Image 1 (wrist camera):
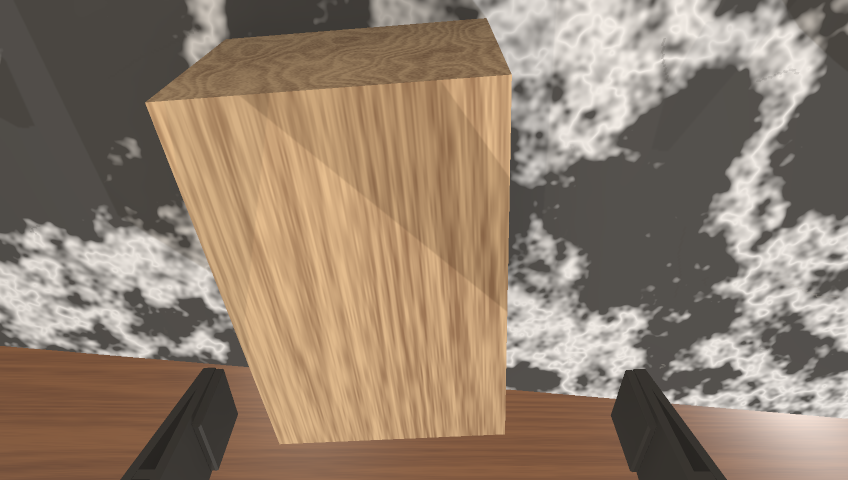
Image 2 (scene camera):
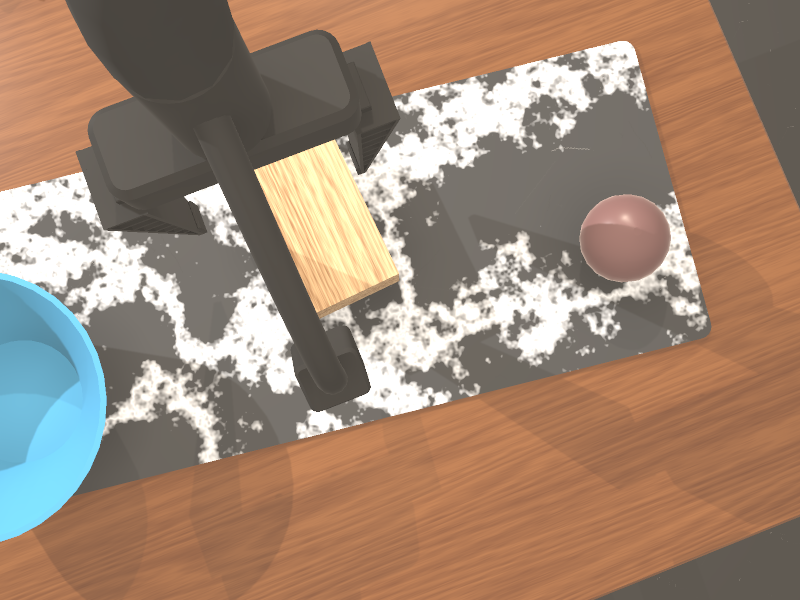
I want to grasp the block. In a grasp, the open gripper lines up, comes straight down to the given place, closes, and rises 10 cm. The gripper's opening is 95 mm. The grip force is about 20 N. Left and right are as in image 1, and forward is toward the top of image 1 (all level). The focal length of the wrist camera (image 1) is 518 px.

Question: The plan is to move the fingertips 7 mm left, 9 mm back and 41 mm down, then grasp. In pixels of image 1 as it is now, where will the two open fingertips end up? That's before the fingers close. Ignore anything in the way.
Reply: [256, 306] and [552, 307]

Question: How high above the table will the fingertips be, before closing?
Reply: 9 mm

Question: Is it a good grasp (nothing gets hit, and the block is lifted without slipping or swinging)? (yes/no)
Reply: yes

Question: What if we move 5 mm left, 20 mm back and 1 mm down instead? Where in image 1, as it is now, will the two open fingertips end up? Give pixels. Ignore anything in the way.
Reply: [229, 437] and [582, 438]

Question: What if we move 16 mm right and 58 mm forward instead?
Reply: [251, 185] and [769, 187]

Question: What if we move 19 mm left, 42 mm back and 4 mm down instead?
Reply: [203, 470] and [520, 471]

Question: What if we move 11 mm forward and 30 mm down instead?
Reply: [256, 280] and [593, 281]
